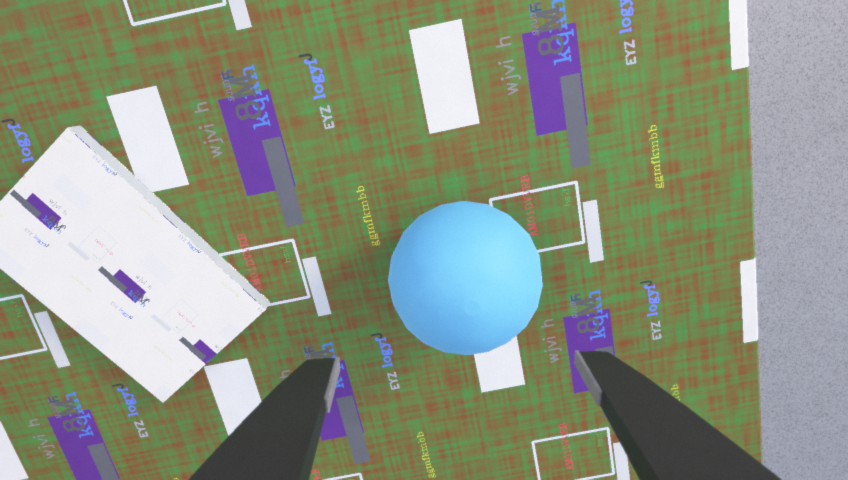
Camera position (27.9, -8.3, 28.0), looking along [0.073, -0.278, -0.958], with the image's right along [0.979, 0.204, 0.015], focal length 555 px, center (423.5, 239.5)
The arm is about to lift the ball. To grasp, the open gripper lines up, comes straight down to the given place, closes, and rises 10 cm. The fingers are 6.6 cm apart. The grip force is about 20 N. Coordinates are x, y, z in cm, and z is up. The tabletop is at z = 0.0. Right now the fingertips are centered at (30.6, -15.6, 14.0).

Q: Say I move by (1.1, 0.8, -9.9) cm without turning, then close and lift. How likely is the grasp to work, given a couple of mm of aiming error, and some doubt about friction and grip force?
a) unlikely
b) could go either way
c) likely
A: b

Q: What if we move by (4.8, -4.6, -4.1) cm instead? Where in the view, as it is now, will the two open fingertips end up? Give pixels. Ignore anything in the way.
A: (460, 438) and (633, 433)

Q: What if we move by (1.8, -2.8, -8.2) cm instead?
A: (395, 333) and (545, 329)

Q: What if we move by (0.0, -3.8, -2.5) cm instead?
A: (331, 425) and (523, 420)

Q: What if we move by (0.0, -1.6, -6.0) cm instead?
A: (353, 322) and (521, 317)

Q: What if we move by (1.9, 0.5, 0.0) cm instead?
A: (410, 359) and (644, 353)

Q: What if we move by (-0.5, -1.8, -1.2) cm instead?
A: (319, 390) and (532, 385)
